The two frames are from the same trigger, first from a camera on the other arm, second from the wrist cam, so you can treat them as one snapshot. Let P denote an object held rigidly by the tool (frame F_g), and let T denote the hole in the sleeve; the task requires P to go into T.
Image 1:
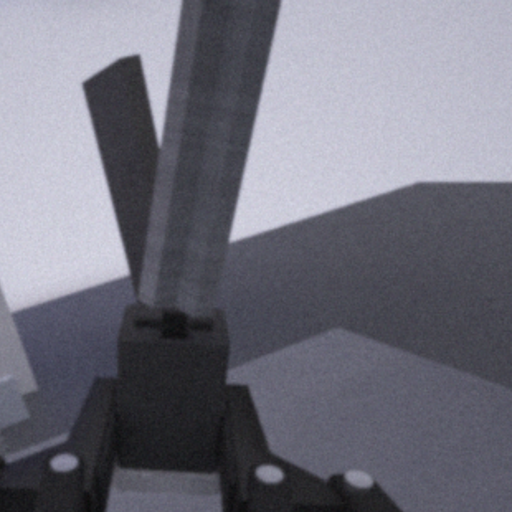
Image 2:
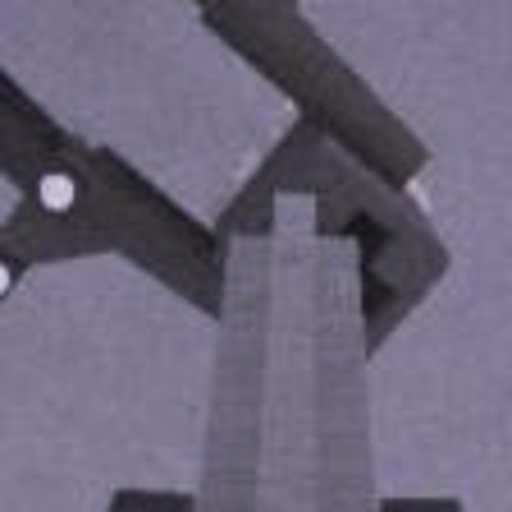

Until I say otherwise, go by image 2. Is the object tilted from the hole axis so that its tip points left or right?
Right
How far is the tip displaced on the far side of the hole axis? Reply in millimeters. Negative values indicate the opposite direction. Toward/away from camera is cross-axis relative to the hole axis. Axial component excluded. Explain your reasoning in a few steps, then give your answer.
Image 2: tip at (293,254), hole at (335,272)
Image 1: tip at (177,300), hole at (174,323)
Let g be the gap along the axis, d the offset away from image 2's camera, and s the offset to the right in image 2
s ≈ -4.4 mm
In image 2 it looks -3.7 mm out along the axis: 0.29 g + 0.96 d + 0.04 s = -3.7
In image 1 it looks 4.3 mm out along the axis: 0.94 g + 0.29 d + 0.19 s = 4.3
Solving: g = 7.3 mm, d = -5.9 mm
Final answer: -5.9
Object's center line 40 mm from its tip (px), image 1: (222,58)
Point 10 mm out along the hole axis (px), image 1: (177,276)
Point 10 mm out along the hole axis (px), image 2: (342,296)
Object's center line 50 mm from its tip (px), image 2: (287,447)
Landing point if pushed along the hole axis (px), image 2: (289,239)
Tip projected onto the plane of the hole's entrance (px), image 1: (175,336)
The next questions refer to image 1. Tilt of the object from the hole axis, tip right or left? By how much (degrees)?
Left, 7°
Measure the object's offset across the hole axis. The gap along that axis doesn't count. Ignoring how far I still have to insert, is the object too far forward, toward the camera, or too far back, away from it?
It's too far forward.
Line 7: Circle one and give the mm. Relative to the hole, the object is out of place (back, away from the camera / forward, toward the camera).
Forward, toward the camera, 7.4 mm
